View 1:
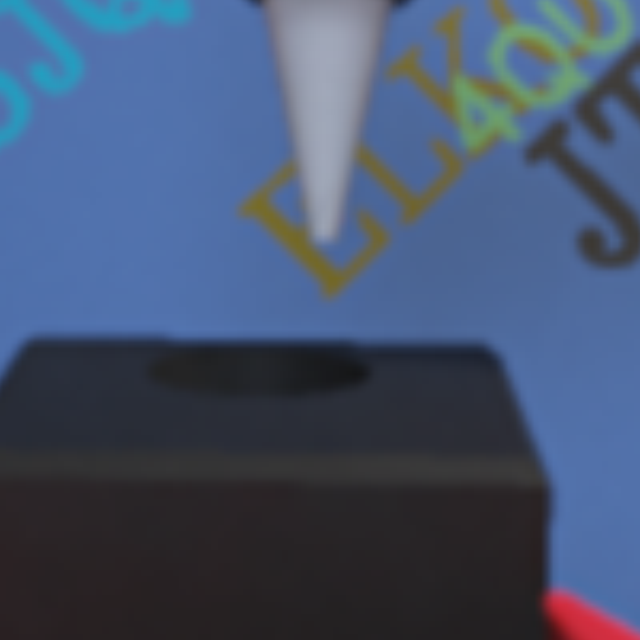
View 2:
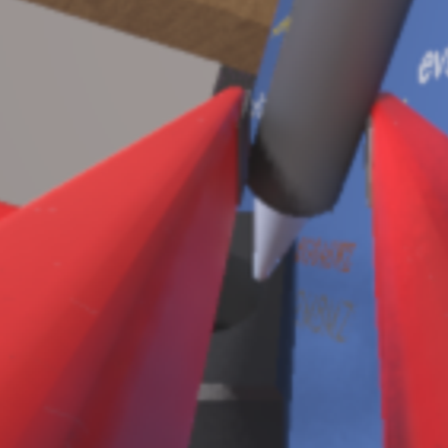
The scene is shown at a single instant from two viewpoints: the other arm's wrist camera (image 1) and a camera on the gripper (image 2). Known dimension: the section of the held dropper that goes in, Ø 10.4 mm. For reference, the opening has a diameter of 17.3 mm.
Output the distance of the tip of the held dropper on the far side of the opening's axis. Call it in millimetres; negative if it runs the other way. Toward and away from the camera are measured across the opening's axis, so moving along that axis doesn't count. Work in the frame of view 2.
-5.9
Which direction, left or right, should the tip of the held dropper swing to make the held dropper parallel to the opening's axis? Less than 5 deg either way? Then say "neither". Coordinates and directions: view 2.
right
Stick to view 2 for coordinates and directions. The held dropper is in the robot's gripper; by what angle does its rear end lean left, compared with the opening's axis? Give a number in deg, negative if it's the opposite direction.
-15
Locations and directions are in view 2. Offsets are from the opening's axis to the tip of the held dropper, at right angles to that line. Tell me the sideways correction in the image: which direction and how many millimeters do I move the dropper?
Left, 8.1 mm
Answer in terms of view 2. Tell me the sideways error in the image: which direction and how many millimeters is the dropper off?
Right, 8.1 mm
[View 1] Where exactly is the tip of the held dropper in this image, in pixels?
(323, 239)
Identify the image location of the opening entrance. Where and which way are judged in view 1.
(258, 370)
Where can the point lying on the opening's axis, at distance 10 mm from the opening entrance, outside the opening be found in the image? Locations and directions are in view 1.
(259, 240)
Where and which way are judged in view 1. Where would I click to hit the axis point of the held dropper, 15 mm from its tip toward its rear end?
(326, 50)
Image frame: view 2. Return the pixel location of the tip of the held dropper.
(260, 275)
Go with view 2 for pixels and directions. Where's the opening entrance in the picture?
(210, 290)
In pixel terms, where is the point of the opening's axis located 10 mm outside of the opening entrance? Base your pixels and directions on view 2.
(207, 246)
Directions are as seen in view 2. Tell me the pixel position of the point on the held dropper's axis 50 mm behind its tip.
(349, 15)
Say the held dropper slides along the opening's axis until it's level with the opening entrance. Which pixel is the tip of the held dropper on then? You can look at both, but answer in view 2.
(261, 314)
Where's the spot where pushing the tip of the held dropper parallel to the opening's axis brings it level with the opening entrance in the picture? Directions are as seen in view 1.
(321, 347)
